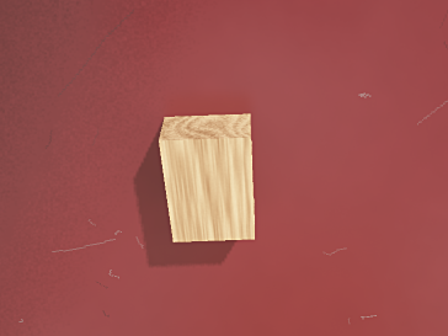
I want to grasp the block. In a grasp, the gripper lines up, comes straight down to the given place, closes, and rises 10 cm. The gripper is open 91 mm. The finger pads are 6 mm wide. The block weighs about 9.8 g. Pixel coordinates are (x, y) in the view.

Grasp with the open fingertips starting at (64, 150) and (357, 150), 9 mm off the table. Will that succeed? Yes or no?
Yes
